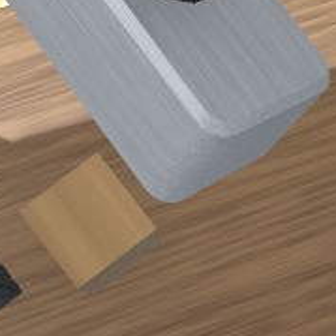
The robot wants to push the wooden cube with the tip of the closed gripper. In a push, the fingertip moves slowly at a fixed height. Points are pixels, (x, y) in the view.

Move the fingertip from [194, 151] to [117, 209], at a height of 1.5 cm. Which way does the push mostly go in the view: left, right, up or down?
left

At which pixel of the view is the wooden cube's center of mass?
[95, 228]

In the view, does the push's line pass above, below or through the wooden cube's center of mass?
Through it

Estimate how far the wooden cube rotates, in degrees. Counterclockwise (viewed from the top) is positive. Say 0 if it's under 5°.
0
